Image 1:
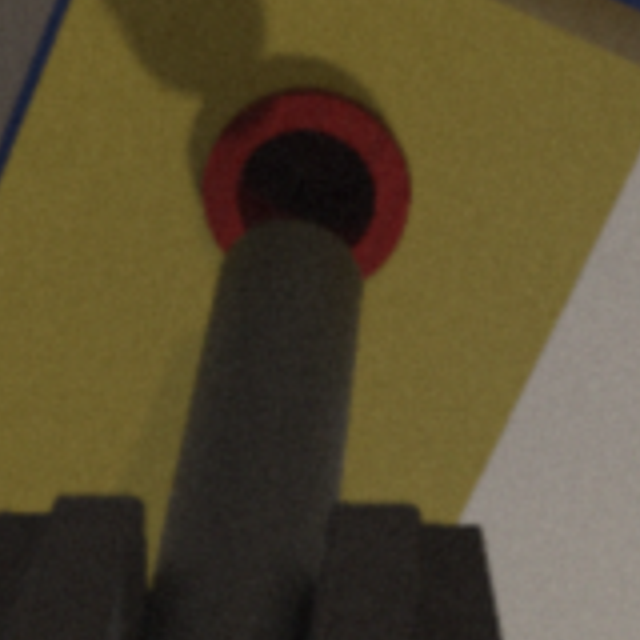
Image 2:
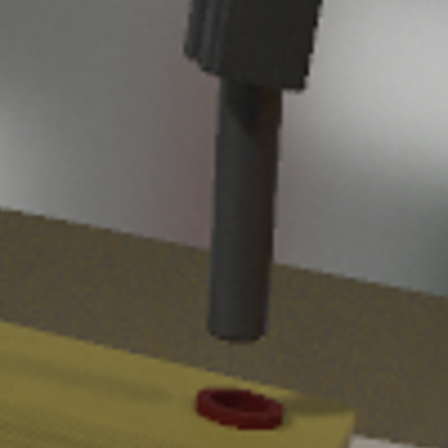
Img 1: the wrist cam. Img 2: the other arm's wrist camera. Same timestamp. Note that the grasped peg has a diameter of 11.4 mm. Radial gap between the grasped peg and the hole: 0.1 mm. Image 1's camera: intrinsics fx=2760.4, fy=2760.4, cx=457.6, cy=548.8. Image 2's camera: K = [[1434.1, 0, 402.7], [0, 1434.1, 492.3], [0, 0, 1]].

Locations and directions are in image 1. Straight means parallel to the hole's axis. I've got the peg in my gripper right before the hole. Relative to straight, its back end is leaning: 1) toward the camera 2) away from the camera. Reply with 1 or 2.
2
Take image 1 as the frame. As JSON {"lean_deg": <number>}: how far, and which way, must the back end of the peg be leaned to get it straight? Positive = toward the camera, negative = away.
{"lean_deg": 6.7}
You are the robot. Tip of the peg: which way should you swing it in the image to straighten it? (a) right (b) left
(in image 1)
a
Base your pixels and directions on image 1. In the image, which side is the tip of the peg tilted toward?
Left
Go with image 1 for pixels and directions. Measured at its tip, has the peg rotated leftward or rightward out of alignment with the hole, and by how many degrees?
Leftward, 1.6°
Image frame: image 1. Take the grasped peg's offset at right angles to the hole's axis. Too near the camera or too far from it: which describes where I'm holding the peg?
Too far from it.
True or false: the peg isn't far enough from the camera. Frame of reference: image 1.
False
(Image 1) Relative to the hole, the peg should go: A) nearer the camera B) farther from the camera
A
